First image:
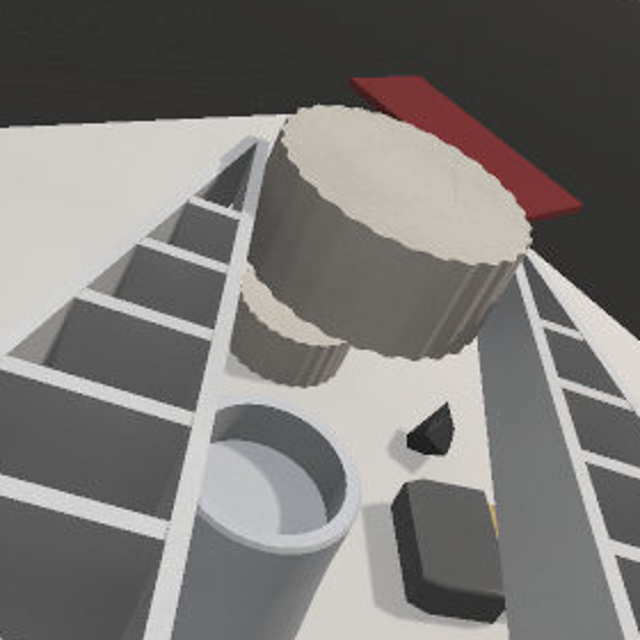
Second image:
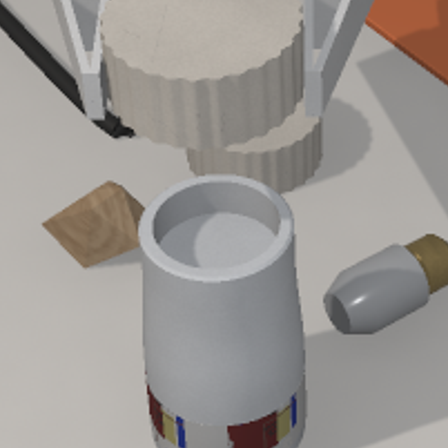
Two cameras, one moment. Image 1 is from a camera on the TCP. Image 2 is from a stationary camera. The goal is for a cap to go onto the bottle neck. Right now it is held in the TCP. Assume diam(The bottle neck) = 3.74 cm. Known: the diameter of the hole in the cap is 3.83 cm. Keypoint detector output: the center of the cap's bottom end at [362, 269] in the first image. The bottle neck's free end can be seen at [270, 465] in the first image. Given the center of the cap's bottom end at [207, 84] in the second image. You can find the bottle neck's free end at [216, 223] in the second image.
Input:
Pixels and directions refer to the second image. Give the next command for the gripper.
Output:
Move the cap 3.3 mm to the far side. Then slide it straight on.
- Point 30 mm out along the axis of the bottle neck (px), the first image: [329, 348]
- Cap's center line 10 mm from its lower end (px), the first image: [387, 222]
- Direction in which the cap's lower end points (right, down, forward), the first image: [-0.40, 0.80, 0.45]
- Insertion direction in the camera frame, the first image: [-0.39, 0.80, 0.46]
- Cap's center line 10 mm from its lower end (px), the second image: [204, 49]
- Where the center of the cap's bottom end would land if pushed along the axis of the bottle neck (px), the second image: [216, 233]
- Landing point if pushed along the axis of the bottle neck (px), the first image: [271, 451]
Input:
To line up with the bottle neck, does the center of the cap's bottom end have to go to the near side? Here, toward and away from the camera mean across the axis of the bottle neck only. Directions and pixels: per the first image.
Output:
Yes
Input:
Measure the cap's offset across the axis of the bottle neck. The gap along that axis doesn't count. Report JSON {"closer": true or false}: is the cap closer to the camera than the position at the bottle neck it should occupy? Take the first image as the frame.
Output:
{"closer": false}
